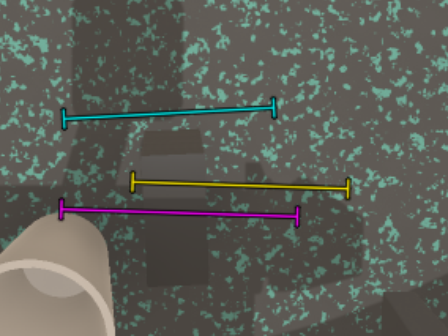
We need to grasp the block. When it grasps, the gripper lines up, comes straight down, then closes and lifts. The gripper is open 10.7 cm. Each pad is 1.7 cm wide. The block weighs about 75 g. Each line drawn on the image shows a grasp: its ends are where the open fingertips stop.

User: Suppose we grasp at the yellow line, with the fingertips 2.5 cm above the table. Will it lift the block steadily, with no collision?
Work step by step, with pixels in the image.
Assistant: Open fingertips: (132, 181) and (347, 188)
Way in: clear.
The fingers overlap it by 2.0 cm from their tips.
Width at the pads: 3.1 cm
Once gripped, the pads press on it head-on.
Weight: about 75 g
Center of mass: (175, 203), 1.1 cm horizontally from the middle of where it's gripped
The pads can hold that.
Answer: Yes
